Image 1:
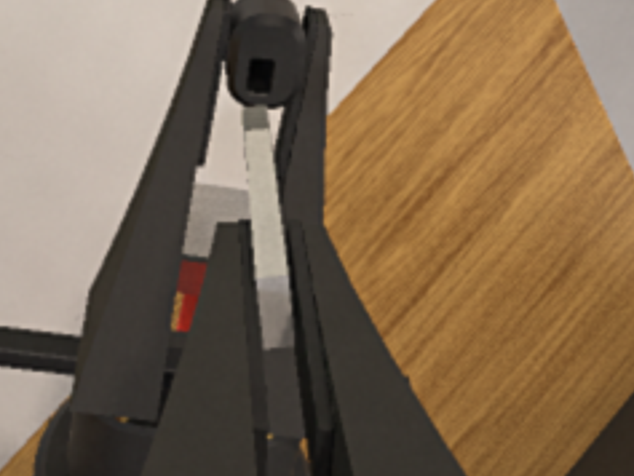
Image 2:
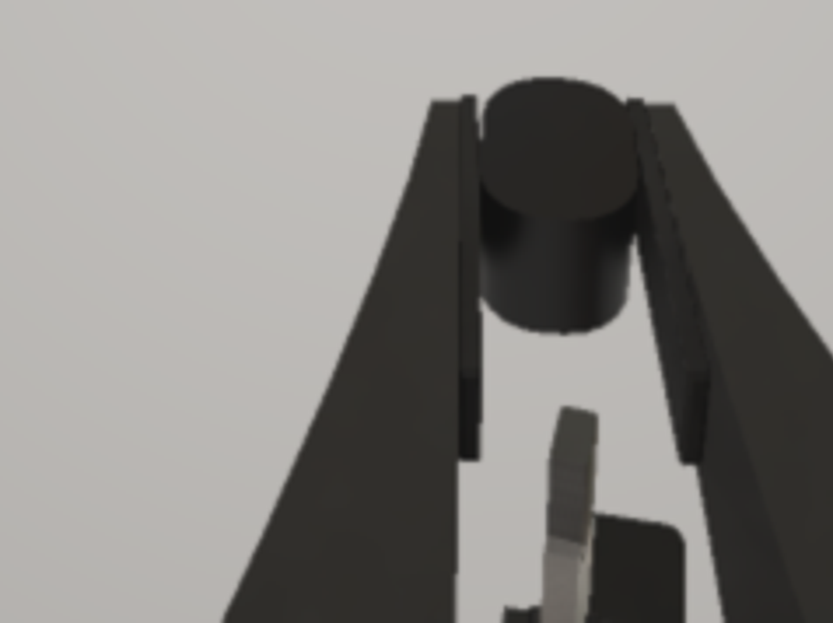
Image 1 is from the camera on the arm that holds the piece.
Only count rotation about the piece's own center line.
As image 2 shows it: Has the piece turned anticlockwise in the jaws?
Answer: No

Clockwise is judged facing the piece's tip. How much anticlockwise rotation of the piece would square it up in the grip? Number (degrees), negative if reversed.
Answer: 7
